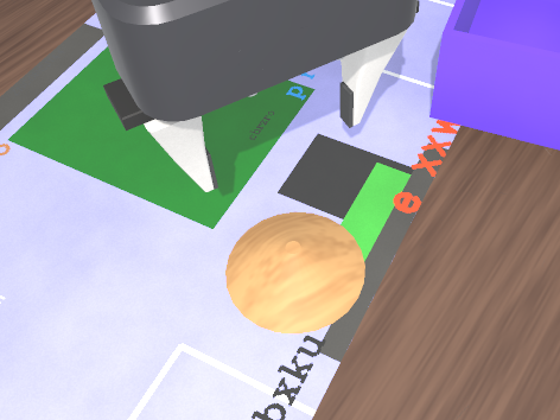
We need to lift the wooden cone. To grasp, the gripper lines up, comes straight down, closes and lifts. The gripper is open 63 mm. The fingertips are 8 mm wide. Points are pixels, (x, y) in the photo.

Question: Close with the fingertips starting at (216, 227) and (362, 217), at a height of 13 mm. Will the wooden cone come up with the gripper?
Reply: No.
